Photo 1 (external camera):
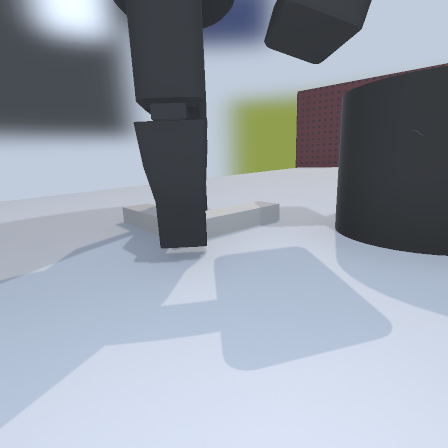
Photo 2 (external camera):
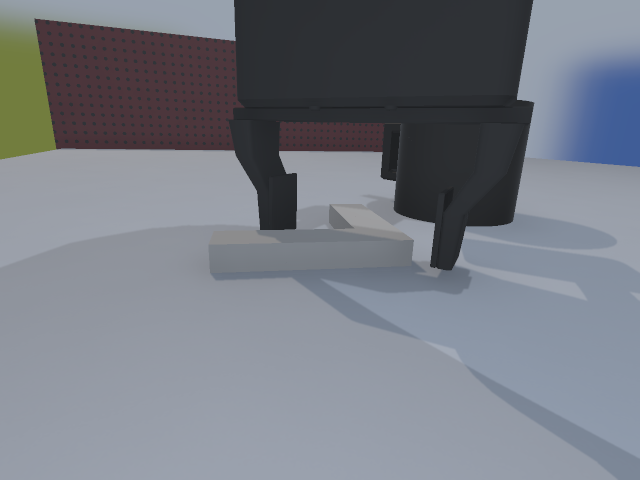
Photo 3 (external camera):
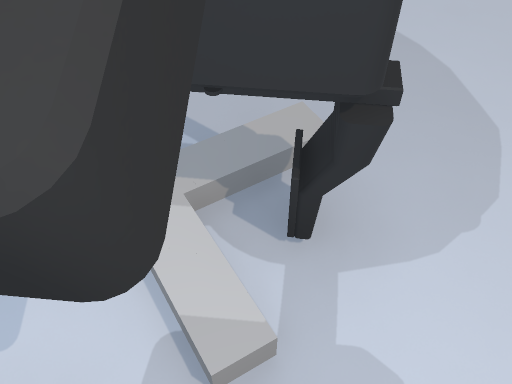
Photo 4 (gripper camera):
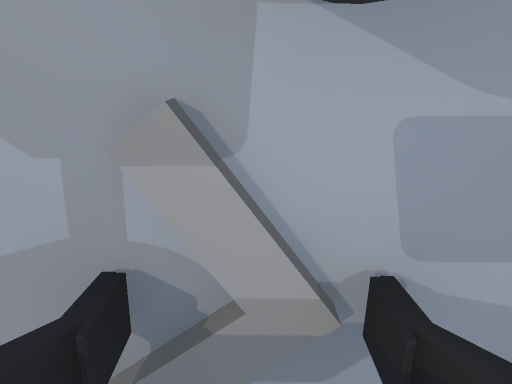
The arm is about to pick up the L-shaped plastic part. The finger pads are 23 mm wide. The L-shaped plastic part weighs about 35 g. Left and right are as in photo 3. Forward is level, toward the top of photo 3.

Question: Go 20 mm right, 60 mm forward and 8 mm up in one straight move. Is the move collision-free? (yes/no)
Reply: no
